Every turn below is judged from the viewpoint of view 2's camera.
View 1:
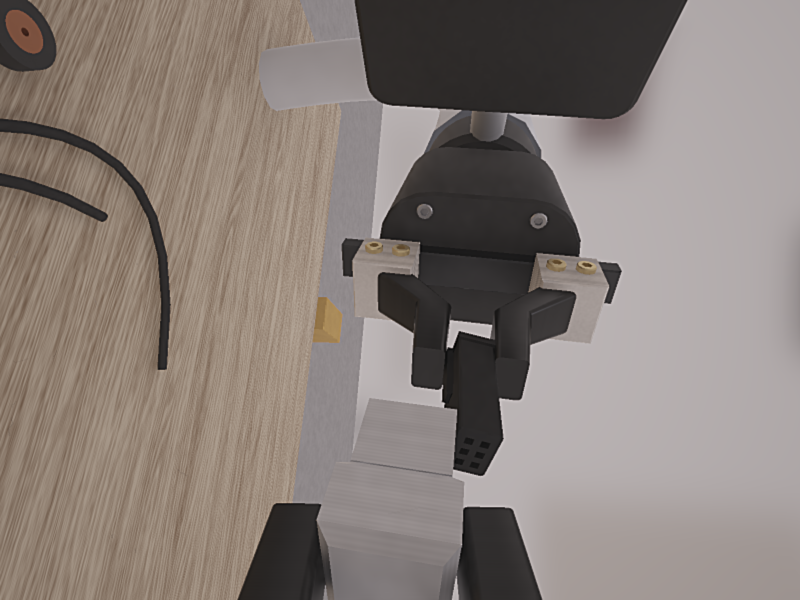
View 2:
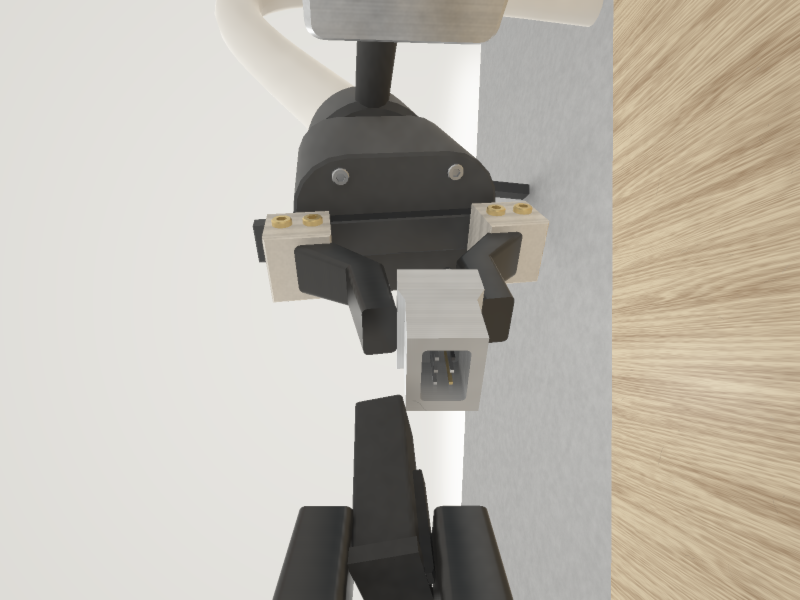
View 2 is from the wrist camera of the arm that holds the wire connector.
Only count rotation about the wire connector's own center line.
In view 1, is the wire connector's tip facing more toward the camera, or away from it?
toward
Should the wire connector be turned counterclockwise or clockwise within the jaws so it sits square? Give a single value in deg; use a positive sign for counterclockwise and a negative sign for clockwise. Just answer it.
-11
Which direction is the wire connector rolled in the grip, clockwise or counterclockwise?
counterclockwise
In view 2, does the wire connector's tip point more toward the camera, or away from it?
away
